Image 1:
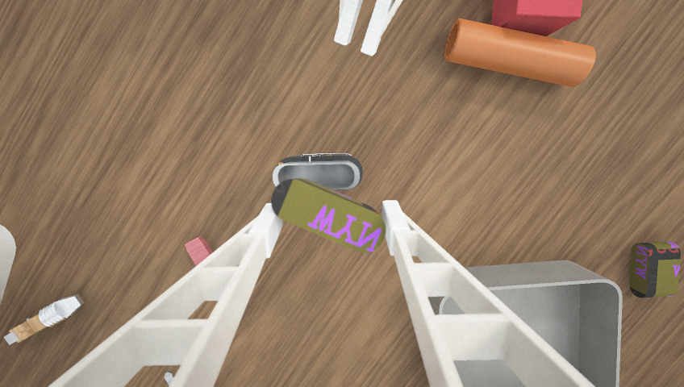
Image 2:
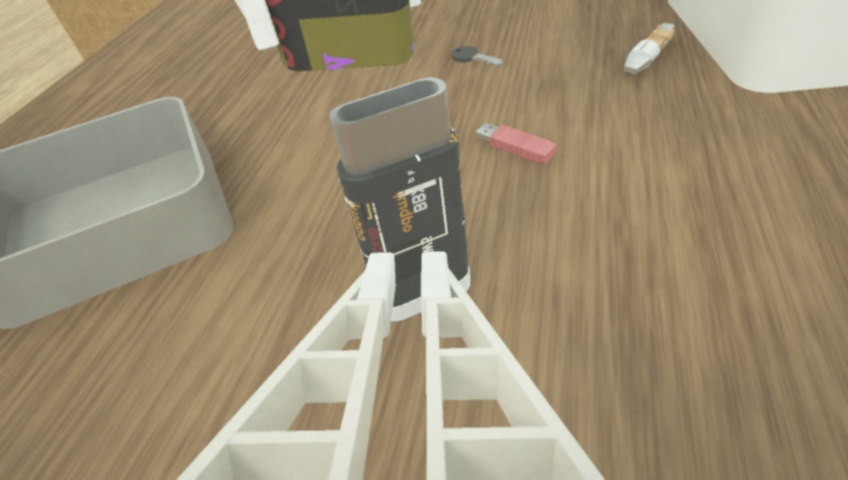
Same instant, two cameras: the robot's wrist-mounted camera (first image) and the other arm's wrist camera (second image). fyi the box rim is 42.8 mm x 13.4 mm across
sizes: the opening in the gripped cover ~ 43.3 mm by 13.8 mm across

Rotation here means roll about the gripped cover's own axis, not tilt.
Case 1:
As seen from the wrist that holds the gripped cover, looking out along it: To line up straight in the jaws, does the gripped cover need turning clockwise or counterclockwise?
Counterclockwise
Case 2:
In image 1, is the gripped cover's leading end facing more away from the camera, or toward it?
Away
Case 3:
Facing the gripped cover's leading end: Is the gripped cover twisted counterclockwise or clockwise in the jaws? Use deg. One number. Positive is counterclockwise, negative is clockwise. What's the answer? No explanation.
24
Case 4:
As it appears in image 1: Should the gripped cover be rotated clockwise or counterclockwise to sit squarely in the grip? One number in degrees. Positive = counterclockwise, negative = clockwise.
24
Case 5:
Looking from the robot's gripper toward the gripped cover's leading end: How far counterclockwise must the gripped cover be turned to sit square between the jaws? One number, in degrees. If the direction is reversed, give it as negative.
24
